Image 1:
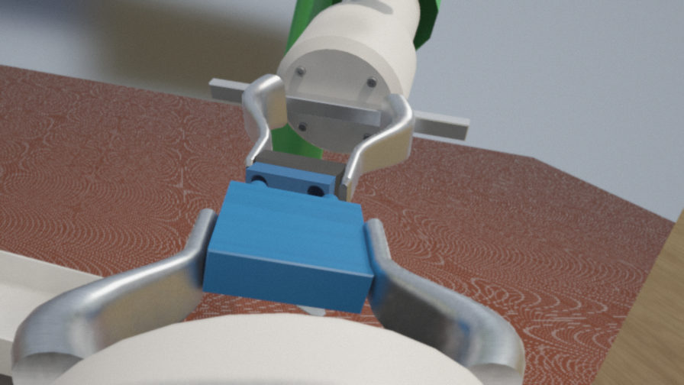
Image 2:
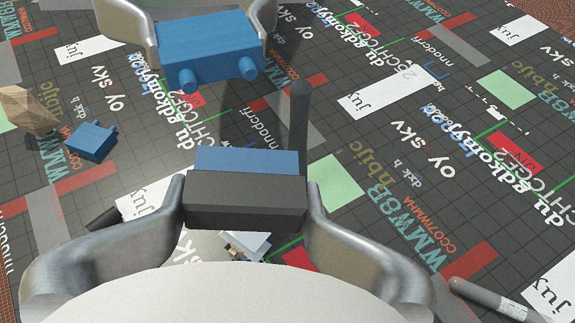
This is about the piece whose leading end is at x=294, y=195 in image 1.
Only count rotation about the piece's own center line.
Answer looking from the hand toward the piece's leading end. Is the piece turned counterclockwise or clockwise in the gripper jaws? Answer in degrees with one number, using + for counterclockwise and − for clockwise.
-7.8

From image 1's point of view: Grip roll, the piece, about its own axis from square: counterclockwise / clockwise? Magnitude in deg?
clockwise, 7.8 degrees

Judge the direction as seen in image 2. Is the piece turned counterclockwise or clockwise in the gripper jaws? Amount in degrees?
counterclockwise, 7.8 degrees
